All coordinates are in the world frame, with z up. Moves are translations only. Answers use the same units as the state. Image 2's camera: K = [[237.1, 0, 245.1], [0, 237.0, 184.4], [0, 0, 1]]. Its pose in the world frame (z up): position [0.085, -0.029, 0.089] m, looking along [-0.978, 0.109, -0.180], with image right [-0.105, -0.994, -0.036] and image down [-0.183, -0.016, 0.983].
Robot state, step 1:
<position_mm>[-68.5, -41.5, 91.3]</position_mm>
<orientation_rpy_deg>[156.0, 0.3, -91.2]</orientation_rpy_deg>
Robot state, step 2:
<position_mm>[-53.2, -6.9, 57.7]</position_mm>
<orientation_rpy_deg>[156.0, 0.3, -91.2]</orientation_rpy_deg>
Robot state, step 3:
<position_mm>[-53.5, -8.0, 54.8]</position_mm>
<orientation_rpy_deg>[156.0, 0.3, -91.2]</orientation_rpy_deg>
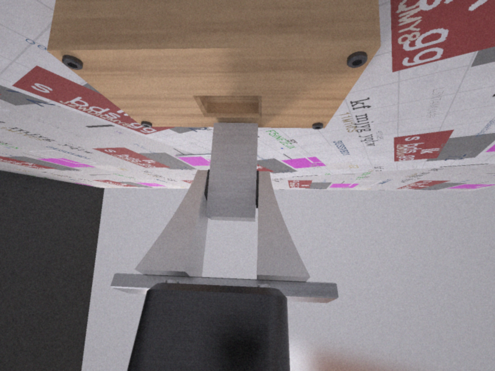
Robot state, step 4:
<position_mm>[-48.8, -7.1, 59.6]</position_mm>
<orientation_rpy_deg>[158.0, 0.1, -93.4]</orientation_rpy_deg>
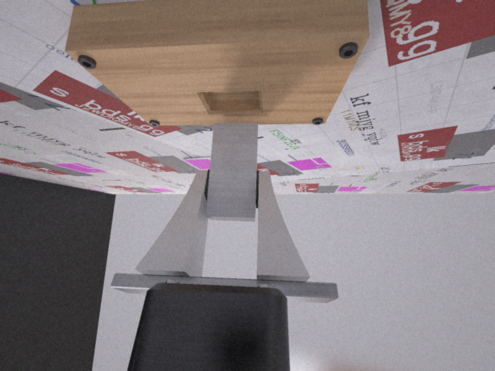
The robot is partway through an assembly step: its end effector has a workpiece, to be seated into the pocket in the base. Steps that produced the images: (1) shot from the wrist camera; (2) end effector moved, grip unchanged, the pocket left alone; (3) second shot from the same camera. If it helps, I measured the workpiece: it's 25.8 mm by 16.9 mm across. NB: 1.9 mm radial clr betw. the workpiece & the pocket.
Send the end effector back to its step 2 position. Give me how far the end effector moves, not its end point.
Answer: [-4.4, 0.2, -1.9]
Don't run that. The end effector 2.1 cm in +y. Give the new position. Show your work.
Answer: Now at [-48.8, -7.1, 59.6]
Move by [0.0, 21.0, 0.0]
x: -48.8 + 0.0 = -48.8
y: -7.1 + 21.0 = 13.9
z: 59.6 + 0.0 = 59.6
Answer: [-48.8, 13.9, 59.6]
